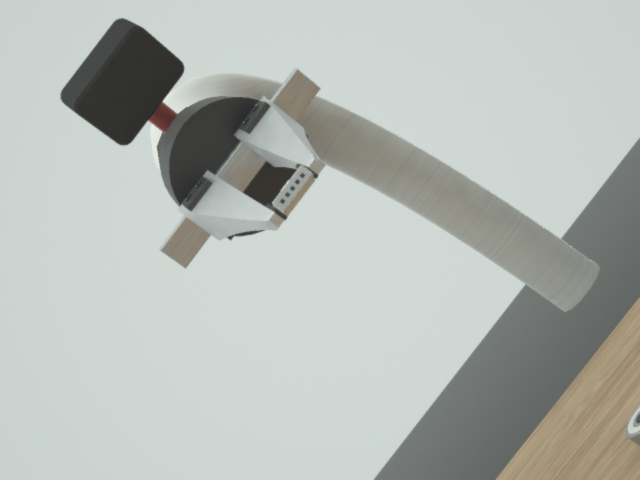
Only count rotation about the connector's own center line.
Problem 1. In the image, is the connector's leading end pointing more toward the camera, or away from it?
Toward
